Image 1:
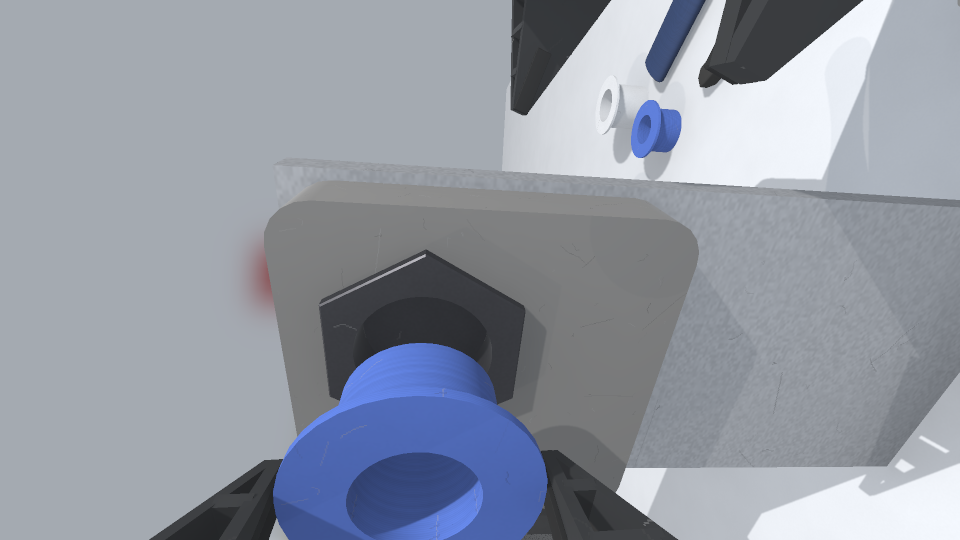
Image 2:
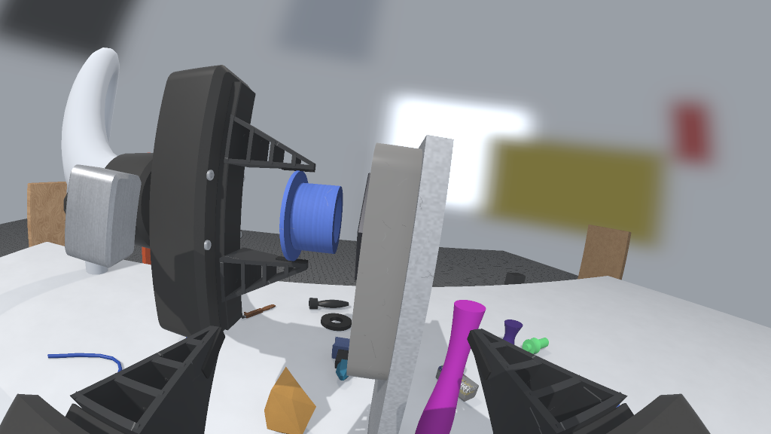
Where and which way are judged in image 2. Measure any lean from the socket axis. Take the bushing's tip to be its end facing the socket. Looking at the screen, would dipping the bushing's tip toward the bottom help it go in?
Yes
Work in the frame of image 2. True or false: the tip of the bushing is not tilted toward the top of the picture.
False
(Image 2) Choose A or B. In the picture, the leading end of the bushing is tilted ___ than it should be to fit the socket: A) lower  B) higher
B
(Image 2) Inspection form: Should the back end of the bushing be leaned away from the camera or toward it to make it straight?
The back end should be leaned 3° away from the camera.
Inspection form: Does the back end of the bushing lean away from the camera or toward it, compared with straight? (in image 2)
The back end leans 3° toward the camera.
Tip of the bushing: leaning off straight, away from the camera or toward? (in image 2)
Away
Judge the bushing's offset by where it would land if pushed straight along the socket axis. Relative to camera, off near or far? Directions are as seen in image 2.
Far
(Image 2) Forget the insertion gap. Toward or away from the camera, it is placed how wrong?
Too far away from the camera
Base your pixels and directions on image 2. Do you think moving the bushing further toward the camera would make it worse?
No
